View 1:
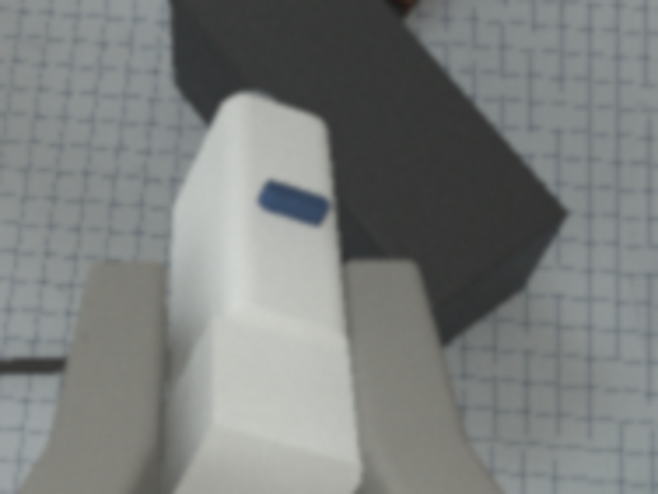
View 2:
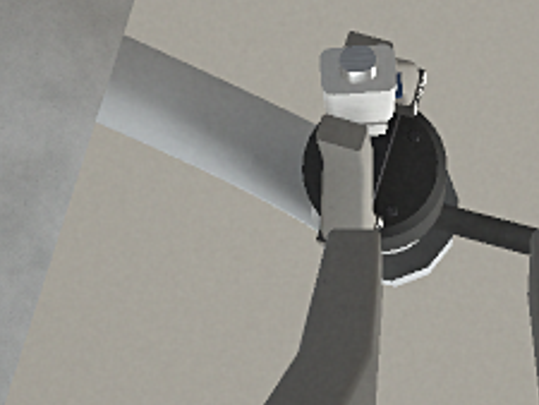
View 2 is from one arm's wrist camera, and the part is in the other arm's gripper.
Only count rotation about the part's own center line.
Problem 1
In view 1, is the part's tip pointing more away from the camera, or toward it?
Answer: away

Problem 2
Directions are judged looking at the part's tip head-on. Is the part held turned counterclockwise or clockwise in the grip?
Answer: counterclockwise
